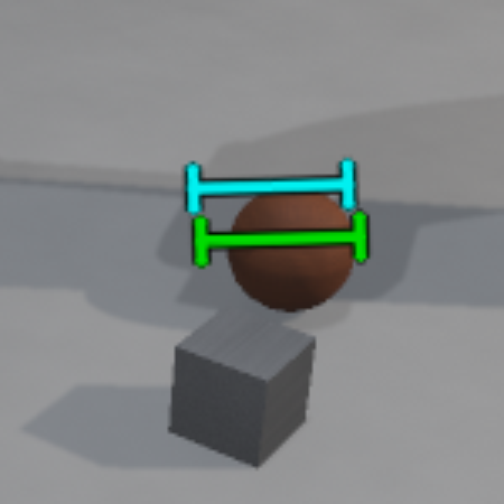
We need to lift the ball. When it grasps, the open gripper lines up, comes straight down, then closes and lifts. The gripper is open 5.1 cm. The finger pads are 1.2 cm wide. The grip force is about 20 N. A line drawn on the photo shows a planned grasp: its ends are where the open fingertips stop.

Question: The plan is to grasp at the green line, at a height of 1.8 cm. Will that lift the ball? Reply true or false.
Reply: true
